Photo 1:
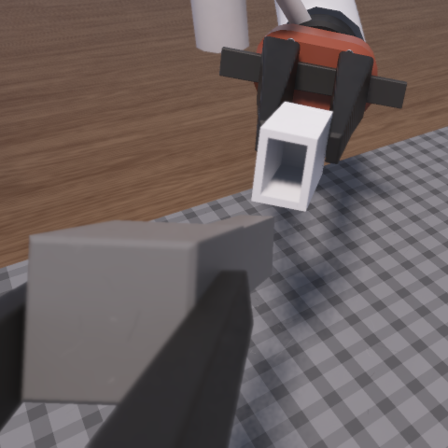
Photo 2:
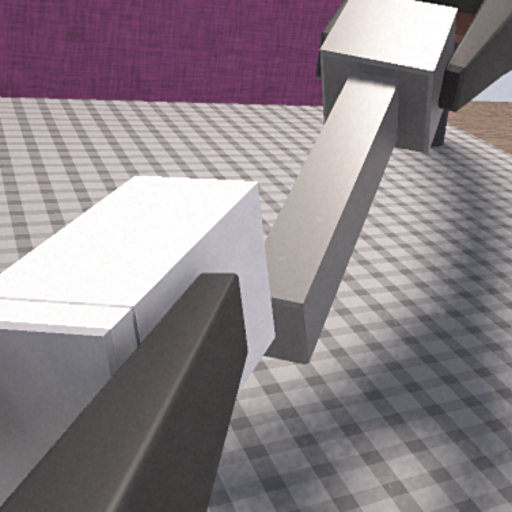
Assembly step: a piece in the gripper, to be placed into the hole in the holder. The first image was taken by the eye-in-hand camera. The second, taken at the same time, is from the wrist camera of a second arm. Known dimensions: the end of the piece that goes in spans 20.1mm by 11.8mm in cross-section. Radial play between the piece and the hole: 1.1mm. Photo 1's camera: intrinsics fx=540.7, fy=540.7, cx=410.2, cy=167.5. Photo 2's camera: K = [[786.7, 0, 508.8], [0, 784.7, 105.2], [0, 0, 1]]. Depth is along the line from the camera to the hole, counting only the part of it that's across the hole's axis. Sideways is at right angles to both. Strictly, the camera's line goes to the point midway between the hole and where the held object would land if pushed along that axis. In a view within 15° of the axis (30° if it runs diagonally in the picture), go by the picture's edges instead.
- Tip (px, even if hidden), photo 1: (256, 244)
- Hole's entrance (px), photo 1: (283, 170)
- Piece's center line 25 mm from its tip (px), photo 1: (235, 255)
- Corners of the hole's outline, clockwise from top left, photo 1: (267, 137), (307, 145), (298, 202), (260, 195)
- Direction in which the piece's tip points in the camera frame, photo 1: [-0.02, 0.00, 1.00]
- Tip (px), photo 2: (274, 332)
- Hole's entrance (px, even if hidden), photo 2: (207, 258)
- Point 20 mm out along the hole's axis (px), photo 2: (258, 204)
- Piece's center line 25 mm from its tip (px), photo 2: (319, 231)
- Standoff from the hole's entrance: 13.7 mm
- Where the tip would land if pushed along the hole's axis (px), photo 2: (242, 379)
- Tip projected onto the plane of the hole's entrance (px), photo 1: (266, 226)
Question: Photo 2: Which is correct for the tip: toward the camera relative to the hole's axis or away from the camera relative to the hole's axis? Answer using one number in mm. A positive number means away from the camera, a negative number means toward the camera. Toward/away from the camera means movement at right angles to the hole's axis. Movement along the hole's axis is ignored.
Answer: 16.4
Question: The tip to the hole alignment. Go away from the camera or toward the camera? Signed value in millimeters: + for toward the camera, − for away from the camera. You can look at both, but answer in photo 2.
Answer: 16.4
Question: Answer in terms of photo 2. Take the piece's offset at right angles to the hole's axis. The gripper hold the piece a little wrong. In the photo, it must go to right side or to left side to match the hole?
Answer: Left side
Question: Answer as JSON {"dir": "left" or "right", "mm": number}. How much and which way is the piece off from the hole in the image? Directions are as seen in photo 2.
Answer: {"dir": "right", "mm": 16.9}
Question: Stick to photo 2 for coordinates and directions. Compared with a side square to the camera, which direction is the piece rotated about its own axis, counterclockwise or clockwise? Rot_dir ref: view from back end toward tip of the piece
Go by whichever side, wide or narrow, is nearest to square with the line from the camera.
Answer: Clockwise
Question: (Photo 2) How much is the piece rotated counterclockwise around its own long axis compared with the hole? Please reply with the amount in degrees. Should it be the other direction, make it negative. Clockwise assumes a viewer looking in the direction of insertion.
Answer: 9
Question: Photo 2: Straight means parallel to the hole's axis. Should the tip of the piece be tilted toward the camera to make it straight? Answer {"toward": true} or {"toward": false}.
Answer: {"toward": true}
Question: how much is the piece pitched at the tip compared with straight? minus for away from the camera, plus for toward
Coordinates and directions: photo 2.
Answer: -18°
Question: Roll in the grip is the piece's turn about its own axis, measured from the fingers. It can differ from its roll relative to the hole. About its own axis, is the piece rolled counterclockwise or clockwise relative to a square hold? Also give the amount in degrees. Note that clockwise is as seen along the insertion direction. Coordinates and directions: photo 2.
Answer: Clockwise, 3°
